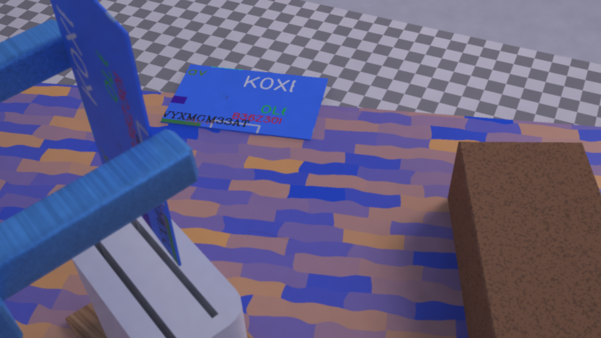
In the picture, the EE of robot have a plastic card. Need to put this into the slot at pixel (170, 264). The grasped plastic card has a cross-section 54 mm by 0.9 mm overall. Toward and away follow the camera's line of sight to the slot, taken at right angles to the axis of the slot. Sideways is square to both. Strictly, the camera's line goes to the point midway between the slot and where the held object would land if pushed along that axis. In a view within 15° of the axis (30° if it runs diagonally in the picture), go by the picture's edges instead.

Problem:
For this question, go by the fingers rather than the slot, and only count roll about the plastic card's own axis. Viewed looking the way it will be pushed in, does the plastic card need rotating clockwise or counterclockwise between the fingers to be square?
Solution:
counterclockwise
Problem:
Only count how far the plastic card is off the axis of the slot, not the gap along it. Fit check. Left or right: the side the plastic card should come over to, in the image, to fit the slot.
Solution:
Right
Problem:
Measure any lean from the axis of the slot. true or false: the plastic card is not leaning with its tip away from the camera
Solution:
false
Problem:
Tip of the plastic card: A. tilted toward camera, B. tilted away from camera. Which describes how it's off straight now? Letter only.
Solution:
B
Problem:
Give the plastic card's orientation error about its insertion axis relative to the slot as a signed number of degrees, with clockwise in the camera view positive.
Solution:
3°
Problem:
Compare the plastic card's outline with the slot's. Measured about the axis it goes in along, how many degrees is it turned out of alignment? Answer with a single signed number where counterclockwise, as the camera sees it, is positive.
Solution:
-3 degrees
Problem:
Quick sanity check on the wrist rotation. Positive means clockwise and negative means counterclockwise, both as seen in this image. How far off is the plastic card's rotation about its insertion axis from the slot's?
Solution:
3°
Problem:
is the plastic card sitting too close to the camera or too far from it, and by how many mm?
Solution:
too far from the camera, 5 mm
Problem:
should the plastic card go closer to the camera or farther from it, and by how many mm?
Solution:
closer to the camera, 5 mm
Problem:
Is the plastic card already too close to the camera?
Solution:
No
